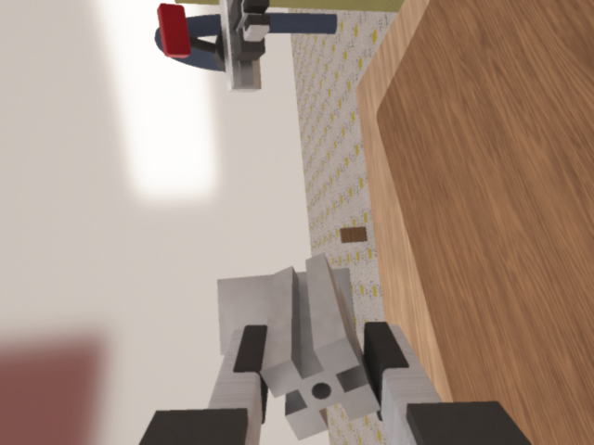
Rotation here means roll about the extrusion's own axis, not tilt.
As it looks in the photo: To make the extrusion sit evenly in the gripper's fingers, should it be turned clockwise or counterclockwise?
clockwise
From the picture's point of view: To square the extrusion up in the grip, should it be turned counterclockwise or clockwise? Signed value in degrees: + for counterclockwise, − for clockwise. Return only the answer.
-23
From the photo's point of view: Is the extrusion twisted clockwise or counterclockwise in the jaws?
counterclockwise
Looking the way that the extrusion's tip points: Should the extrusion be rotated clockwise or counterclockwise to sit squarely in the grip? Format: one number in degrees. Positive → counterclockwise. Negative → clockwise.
-23
